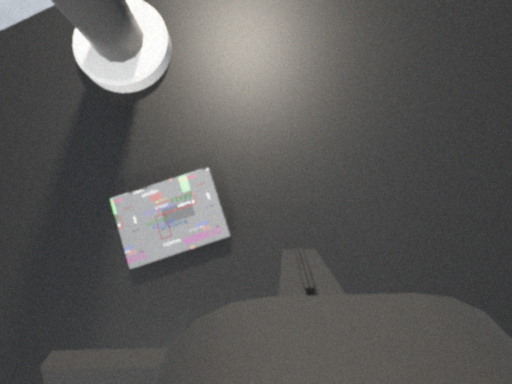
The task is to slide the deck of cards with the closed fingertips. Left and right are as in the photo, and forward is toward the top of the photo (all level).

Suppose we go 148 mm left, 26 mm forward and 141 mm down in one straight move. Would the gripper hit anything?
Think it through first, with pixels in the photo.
Path of the gripper's tip: (298, 265) to (92, 217)
Height above the table: 188 mm to 47 mm
Nothing is in the way.
Answer: No
